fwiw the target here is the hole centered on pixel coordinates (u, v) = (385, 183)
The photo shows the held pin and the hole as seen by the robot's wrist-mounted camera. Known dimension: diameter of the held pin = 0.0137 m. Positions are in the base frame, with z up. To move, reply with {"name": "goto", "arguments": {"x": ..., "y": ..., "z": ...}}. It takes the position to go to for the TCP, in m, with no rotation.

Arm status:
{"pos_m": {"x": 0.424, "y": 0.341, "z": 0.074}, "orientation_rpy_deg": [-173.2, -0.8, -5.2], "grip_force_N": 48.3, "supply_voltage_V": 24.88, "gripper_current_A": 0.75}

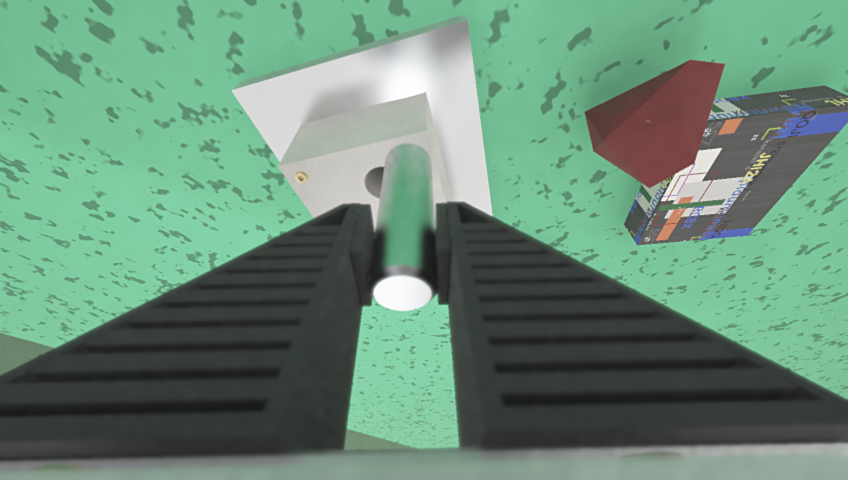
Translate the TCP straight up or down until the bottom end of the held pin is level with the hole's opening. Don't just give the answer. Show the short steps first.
Now at {"x": 0.424, "y": 0.341, "z": 0.074}
Move by {"x": 0.000, "y": 0.000, "z": -0.007}
x: 0.424 + 0.000 = 0.424
y: 0.341 + 0.000 = 0.341
z: 0.074 - 0.007 = 0.067
Answer: {"name": "goto", "arguments": {"x": 0.424, "y": 0.341, "z": 0.067}}

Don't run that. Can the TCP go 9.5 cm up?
{"name": "goto", "arguments": {"x": 0.424, "y": 0.341, "z": 0.169}}
